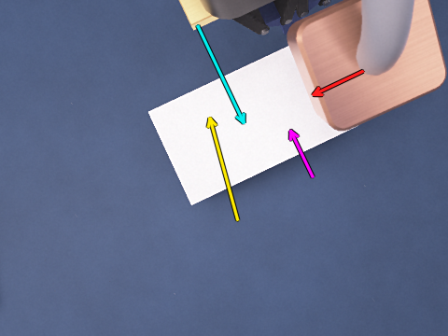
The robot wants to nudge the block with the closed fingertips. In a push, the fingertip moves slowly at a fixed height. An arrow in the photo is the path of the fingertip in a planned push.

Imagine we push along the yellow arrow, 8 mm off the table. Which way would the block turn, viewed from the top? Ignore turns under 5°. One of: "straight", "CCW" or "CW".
CW

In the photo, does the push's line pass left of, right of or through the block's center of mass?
Left of it

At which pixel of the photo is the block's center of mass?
(256, 122)
